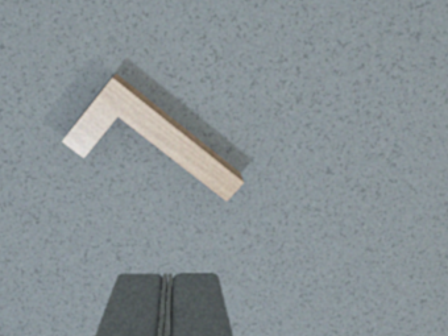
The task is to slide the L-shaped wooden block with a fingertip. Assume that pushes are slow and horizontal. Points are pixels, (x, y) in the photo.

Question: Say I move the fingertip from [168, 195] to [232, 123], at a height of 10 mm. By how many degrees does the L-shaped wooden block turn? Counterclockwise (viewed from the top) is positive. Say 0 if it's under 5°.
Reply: 40
